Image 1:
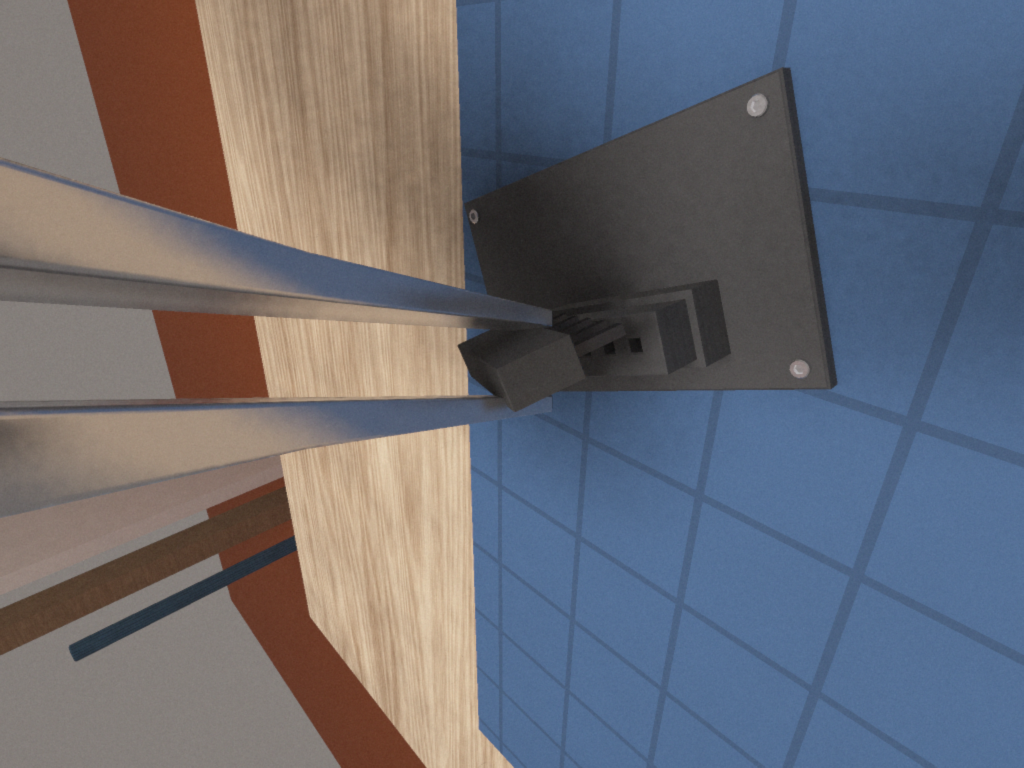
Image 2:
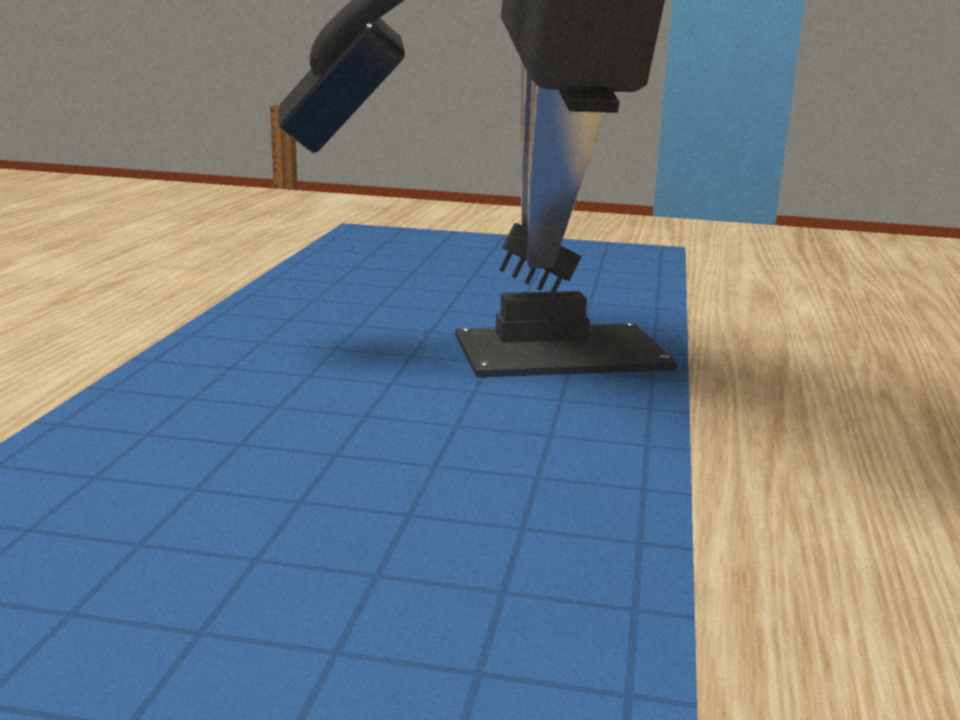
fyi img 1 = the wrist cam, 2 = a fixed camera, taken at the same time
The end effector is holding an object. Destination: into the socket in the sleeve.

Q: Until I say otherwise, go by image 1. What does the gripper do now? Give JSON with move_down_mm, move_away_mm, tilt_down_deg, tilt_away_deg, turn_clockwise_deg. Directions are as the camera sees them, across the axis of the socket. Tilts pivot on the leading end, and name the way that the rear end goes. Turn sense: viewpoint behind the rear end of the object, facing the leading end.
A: {"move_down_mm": 5.4, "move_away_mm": 14.0, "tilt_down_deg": -4, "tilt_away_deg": -28, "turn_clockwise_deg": -1}
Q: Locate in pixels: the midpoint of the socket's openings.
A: (583,349)
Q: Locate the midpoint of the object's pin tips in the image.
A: (590,322)
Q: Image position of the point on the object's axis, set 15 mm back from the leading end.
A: (531,350)
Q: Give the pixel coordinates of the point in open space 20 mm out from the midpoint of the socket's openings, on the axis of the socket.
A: (527,373)
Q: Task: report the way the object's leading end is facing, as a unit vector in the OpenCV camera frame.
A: [0.89, -0.43, 0.17]
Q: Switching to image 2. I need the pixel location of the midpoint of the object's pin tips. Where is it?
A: (526,283)
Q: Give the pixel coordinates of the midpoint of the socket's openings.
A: (543,295)
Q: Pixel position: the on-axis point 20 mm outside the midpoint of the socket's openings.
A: (545,260)
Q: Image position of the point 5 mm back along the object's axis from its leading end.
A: (530,275)
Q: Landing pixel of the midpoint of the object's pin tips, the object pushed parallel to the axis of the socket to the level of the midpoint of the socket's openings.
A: (525,299)
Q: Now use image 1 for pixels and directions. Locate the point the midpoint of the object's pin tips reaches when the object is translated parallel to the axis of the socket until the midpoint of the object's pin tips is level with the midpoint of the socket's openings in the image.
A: (615,313)
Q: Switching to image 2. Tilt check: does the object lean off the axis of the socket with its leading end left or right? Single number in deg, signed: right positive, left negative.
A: -24
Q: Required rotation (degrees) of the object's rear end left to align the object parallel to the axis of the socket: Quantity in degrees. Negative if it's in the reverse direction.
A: +24
